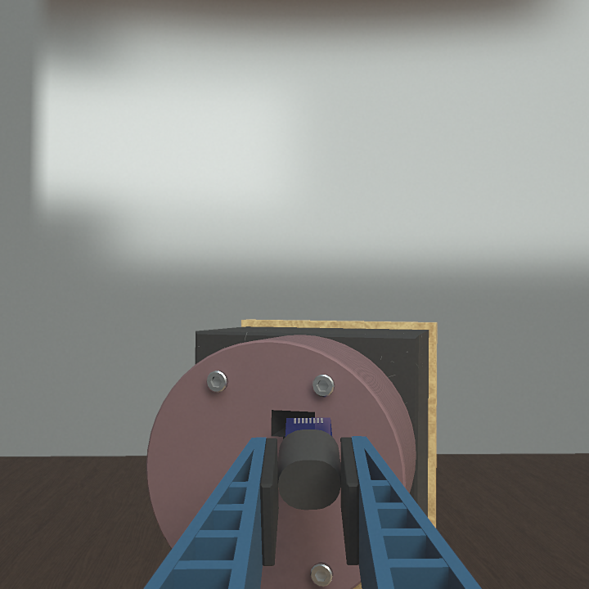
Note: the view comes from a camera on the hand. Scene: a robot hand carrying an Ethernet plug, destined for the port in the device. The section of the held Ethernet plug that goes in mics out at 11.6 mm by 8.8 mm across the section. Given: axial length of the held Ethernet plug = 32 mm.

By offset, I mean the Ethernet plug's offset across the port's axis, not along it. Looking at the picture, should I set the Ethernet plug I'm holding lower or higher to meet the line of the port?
higher
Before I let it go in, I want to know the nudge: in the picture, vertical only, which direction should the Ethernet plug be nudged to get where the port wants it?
Up
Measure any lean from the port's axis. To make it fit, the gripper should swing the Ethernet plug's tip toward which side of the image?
Right
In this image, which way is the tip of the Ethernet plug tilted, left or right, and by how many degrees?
Left, 13 degrees
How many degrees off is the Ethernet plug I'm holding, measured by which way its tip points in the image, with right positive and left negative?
-13°
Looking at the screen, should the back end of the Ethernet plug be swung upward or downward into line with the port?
upward
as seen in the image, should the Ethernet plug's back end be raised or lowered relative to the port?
it should be raised.
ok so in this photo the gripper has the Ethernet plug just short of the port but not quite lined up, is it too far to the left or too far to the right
too far to the right
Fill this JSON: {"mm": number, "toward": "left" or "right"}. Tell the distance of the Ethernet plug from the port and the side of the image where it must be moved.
{"mm": 4.8, "toward": "left"}
